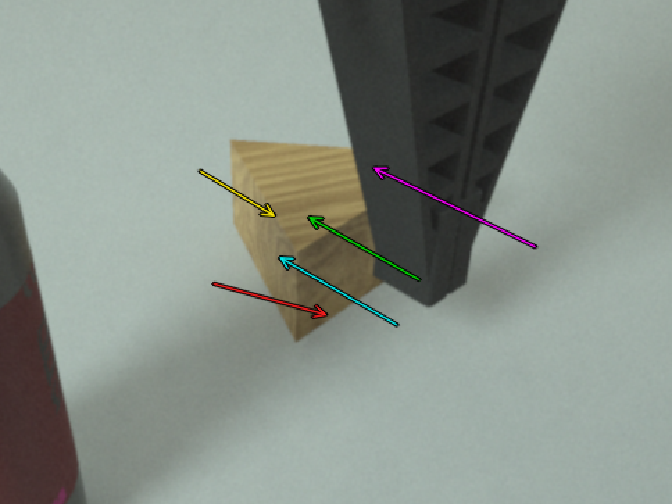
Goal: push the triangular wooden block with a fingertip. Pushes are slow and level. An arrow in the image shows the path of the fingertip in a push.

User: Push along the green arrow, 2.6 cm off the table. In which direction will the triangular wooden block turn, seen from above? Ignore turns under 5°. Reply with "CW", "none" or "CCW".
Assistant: CW
